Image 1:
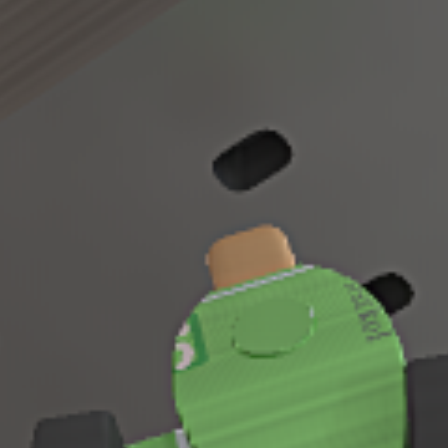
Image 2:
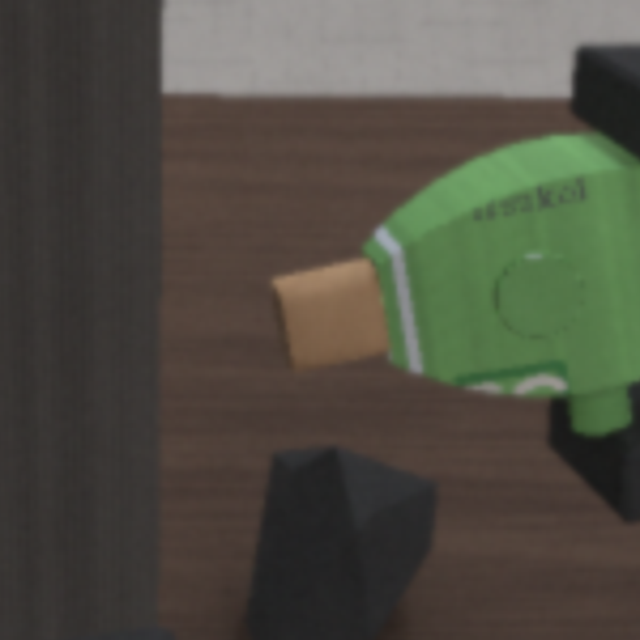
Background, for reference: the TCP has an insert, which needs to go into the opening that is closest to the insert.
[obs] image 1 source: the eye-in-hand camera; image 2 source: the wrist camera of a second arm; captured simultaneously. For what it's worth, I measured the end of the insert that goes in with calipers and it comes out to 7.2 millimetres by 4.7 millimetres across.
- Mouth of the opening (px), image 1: [252, 161]
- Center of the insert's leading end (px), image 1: [247, 252]
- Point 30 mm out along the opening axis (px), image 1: [282, 373]
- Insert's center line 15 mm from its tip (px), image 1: [281, 356]
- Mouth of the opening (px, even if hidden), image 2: [114, 328]
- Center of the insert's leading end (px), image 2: [281, 326]
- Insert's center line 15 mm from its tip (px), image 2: [473, 284]
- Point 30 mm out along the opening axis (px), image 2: [503, 282]
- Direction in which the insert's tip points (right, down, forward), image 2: [-0.97, 0.21, -0.09]
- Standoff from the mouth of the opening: 12.8 mm
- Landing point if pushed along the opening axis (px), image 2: [114, 346]
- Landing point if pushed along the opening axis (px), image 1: [237, 169]
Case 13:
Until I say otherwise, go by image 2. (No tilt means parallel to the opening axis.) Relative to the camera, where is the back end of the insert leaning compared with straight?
Toward the camera
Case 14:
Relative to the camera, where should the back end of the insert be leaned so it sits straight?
Away from the camera
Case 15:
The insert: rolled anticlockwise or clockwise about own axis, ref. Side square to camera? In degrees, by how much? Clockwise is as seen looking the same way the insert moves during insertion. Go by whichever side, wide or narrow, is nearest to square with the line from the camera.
19 deg anticlockwise
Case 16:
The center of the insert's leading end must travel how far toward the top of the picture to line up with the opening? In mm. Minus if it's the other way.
1.4
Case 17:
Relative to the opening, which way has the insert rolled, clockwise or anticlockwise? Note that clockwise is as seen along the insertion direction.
Clockwise
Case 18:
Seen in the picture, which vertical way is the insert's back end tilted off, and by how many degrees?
Up, 6°
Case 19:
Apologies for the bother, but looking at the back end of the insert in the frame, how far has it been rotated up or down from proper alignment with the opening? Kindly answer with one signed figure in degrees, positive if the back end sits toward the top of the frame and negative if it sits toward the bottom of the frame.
+6°
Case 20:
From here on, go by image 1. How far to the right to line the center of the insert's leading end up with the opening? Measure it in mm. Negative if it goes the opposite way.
1.5
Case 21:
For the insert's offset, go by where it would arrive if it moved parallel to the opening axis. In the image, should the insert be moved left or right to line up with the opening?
Right
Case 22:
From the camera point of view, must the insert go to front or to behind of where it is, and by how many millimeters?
To front, 0.8 mm
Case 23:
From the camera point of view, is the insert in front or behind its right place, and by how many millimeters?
Behind, 0.8 mm
